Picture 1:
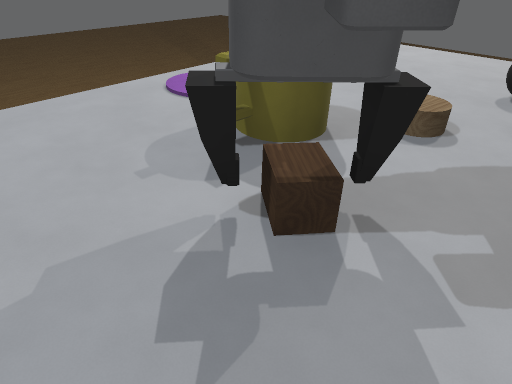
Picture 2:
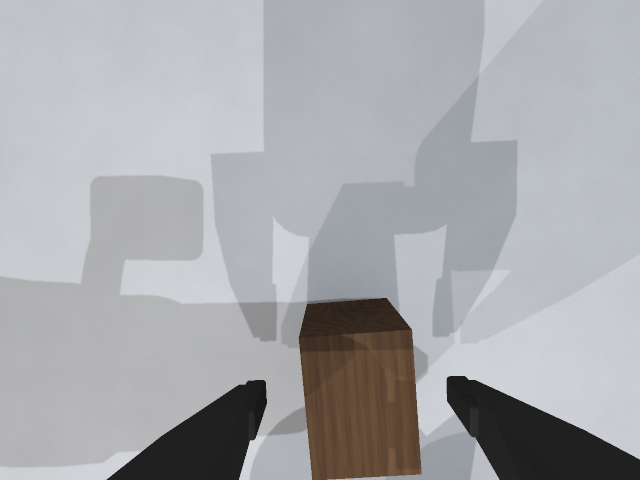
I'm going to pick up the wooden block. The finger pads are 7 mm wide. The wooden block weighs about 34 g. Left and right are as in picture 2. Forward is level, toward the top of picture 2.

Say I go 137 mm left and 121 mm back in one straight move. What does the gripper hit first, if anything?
The wooden block
